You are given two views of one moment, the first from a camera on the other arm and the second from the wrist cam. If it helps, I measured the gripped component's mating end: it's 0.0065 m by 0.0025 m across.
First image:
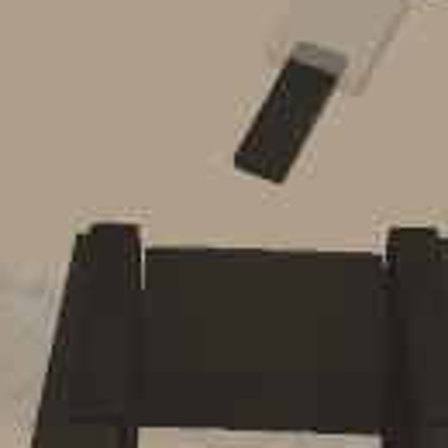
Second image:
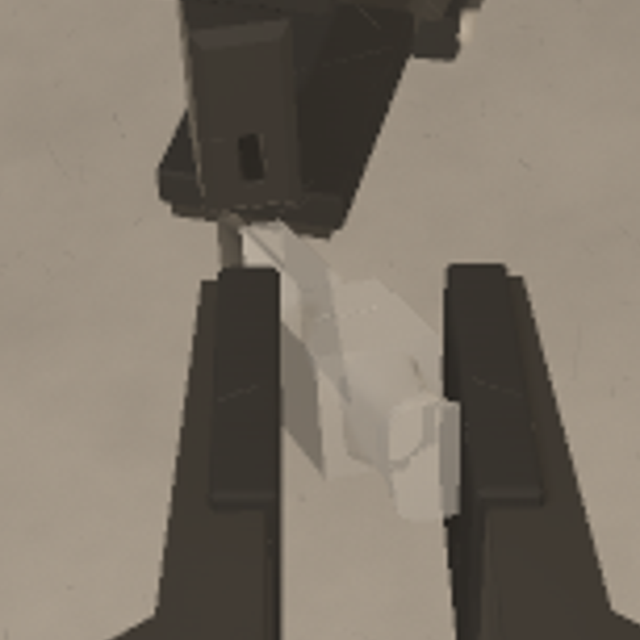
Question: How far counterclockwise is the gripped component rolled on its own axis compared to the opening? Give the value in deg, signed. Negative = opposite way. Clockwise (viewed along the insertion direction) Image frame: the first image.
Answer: -3
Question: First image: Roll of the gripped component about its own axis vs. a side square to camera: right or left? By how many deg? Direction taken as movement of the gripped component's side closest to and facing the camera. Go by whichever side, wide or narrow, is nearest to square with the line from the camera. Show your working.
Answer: Across its tip, its midline runs from (232, 162) to (282, 181)
Square to the camera, that would run from (232, 158) to (281, 185)
So it's rolled about 18° left
Final answer: left, 18°
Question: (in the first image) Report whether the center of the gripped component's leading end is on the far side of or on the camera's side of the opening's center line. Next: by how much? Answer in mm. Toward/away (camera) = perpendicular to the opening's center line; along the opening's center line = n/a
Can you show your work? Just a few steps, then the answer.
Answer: The first image: tip at (257, 171), opening at (222, 268)
The second image: tip at (229, 243), opening at (252, 159)
Let g be the gap along the axis, d the offset away from the first image's camera, and s the offset to the right in the first image
s ≈ 3.5 mm
In the first image it looks 11.4 mm out along the axis: 0.82 g - 0.58 d + 0.01 s = 11.4
In the second image it looks -4.1 mm across the axis (right is positive): -1.0 d + 0.08 s = -4.1
Solving: g = 17.0 mm, d = 4.4 mm
Final answer: far side, 4.4 mm
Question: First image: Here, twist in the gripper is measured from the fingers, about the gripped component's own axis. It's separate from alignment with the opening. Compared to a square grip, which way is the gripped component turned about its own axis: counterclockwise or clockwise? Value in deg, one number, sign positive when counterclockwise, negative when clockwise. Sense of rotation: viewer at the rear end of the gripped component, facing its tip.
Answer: 4
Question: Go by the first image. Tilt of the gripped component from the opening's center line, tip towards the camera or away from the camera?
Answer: away
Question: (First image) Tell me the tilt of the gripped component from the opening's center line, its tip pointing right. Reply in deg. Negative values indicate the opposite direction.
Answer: -24
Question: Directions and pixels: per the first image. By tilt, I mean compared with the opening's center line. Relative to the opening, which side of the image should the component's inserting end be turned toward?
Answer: Right
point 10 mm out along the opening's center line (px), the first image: (226, 195)
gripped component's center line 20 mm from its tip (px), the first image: (330, 38)
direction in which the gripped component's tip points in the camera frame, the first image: [-0.46, 0.83, -0.32]
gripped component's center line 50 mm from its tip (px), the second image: (374, 399)
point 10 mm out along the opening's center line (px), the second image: (264, 218)
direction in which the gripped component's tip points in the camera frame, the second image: [-0.24, -0.35, 0.91]
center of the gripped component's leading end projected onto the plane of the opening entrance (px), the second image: (210, 141)
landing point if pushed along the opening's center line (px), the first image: (252, 292)
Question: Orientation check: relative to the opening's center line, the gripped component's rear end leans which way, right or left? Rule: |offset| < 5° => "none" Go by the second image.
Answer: right
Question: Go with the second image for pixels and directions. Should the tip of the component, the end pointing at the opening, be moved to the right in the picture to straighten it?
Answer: Yes
